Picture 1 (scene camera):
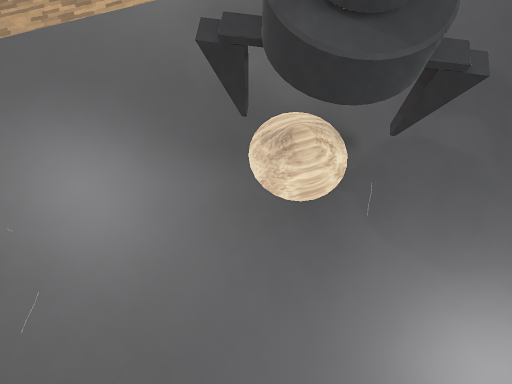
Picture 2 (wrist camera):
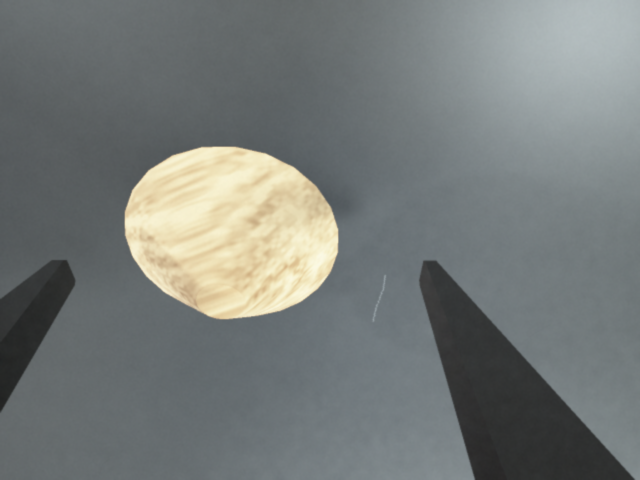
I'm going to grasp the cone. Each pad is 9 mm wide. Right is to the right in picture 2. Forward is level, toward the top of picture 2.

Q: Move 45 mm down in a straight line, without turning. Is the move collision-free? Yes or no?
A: No
